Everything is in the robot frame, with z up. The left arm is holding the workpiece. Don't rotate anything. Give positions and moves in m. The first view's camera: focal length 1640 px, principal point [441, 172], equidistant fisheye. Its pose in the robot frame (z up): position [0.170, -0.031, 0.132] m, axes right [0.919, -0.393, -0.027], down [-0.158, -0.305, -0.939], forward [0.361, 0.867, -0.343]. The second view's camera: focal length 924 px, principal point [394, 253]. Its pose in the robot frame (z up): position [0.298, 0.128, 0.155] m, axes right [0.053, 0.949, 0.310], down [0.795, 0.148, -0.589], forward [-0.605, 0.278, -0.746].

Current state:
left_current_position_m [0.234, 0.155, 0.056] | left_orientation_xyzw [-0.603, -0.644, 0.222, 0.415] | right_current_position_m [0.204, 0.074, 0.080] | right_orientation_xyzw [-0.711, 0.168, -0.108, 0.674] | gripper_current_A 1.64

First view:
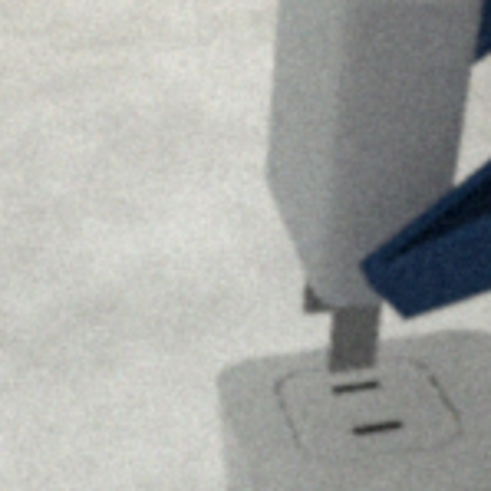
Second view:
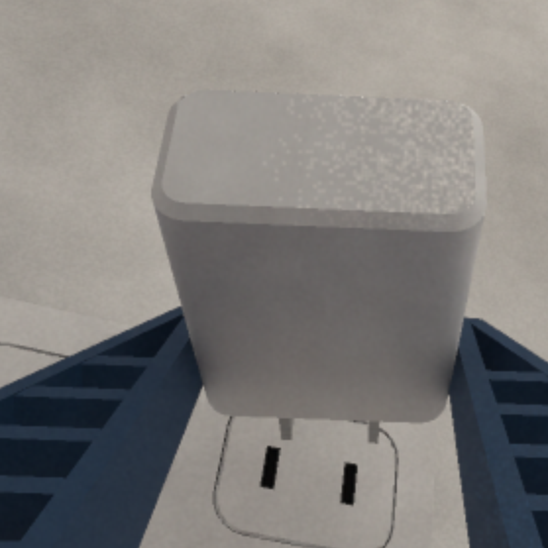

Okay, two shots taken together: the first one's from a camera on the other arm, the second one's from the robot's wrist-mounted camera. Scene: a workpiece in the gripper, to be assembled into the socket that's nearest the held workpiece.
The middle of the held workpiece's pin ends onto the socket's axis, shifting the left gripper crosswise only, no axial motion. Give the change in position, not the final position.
[0.004, 0.000, 0.000]
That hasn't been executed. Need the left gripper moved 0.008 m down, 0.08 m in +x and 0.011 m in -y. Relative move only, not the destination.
[0.080, -0.011, -0.008]
